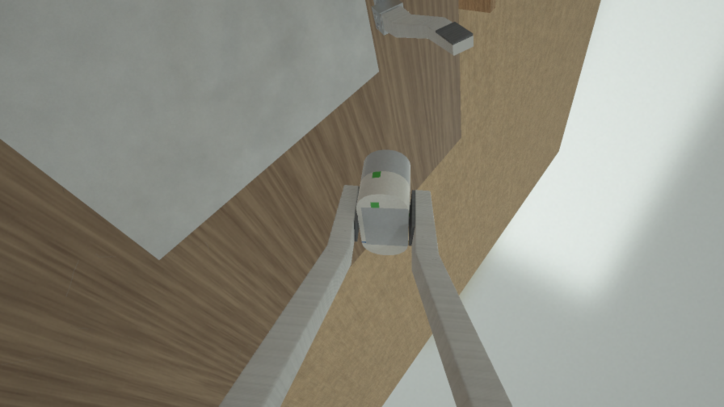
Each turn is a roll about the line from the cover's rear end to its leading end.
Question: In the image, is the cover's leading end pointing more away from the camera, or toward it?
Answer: away

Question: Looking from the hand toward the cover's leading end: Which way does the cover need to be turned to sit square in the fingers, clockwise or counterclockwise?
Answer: clockwise

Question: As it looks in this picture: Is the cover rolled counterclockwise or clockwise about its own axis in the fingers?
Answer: counterclockwise

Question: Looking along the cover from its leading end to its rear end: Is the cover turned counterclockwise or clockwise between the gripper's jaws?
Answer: clockwise
